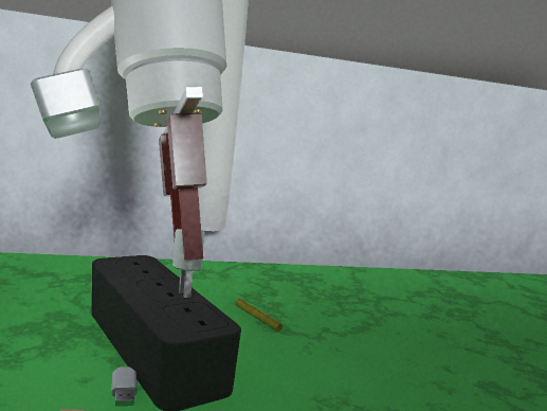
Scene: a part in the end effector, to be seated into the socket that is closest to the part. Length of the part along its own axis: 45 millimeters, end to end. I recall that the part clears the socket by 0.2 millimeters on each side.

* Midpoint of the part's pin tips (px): (184,295)
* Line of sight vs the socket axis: 64.4 deg
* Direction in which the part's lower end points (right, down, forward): [-0.09, 0.99, 0.07]
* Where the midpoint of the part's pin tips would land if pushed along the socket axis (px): (182,314)

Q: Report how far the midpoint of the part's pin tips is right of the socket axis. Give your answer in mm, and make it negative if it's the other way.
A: -8.9

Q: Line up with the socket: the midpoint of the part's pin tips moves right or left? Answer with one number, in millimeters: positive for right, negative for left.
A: 8.9

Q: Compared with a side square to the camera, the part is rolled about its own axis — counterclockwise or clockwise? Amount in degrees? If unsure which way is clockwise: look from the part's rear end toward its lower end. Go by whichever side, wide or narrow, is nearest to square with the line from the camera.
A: Counterclockwise, 9.3 deg

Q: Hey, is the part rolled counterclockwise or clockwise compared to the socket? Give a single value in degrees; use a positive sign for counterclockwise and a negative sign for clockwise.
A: -19.5

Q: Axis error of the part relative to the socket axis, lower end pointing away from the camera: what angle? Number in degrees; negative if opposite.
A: -16.3

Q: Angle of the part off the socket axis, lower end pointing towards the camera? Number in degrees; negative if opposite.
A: 16.3
